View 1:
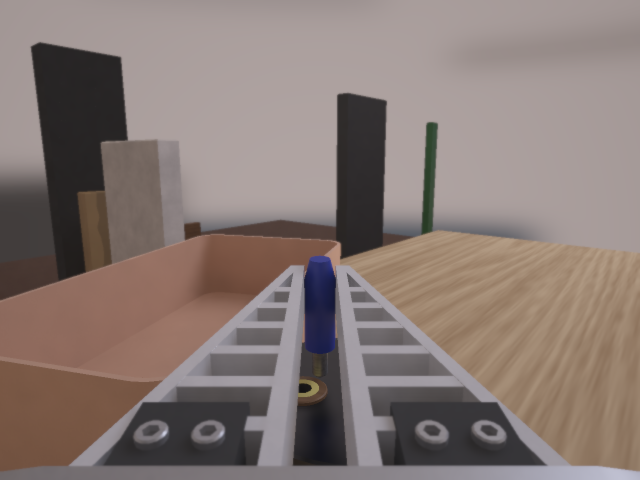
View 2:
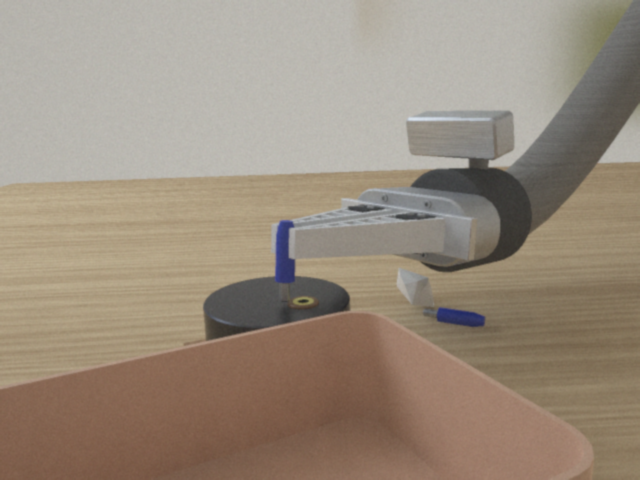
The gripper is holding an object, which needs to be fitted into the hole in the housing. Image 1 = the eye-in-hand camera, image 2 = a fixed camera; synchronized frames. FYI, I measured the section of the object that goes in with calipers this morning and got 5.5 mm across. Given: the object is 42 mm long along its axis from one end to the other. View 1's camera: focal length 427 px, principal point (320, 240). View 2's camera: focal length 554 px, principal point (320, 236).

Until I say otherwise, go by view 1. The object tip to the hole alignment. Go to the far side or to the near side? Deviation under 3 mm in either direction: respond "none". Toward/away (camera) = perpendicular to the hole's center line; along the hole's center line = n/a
near side
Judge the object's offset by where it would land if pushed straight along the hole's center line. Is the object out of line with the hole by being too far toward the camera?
No
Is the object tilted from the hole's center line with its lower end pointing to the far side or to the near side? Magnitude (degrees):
far side, 5 deg
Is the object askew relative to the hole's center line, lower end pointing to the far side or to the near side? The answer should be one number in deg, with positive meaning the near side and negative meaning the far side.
-5
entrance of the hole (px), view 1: (302, 388)
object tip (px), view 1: (319, 374)
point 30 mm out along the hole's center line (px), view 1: (301, 301)
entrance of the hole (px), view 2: (303, 301)
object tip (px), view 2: (284, 301)
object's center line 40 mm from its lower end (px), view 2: (286, 225)
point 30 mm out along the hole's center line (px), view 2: (301, 245)
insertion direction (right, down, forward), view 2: [0.03, 0.97, 0.24]
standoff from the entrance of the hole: 0.8 mm
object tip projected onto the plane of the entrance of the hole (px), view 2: (284, 302)
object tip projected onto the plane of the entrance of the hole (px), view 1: (319, 376)
